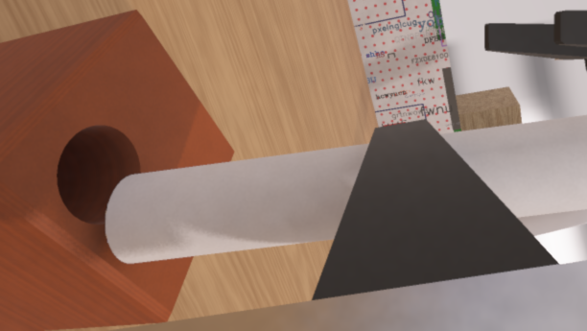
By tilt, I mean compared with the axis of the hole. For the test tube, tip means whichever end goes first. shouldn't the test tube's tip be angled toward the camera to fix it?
no
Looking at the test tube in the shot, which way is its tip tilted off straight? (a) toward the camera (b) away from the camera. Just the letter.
a
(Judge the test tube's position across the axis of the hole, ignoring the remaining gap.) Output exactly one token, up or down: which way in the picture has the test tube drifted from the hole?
down
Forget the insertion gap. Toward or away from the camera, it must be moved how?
Toward the camera
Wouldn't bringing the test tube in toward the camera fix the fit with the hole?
Yes
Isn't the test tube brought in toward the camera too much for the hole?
No
